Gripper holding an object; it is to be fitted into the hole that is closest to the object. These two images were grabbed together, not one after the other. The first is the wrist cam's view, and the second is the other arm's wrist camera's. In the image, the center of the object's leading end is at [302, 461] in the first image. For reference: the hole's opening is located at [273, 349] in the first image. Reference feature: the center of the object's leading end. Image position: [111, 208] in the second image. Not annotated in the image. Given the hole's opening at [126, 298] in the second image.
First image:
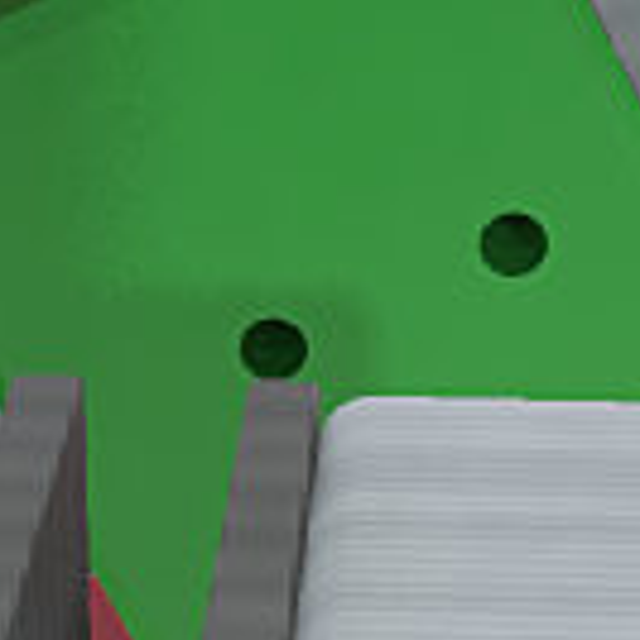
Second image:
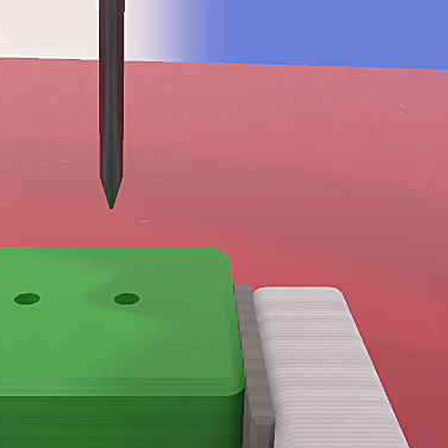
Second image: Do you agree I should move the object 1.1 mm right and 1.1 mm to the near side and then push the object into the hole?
Not yet. Swing the object's back end 2 deg left, pivoting on its tip. Then make that move, and slide it straight in.
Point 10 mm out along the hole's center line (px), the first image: [253, 469]
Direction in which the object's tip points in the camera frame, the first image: [0.05, -0.39, 0.92]
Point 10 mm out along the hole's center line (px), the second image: [123, 197]
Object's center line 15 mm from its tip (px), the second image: [111, 36]
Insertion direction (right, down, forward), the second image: [0.00, 0.90, 0.44]
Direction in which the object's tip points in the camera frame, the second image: [-0.04, 0.89, 0.46]
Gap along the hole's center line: 8.6 mm
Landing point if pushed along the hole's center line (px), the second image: [114, 294]
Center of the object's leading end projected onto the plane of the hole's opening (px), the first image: [316, 359]

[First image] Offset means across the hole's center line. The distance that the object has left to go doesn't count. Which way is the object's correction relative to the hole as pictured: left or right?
Left

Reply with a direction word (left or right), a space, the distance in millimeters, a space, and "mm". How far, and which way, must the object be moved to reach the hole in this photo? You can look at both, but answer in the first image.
left 1.5 mm
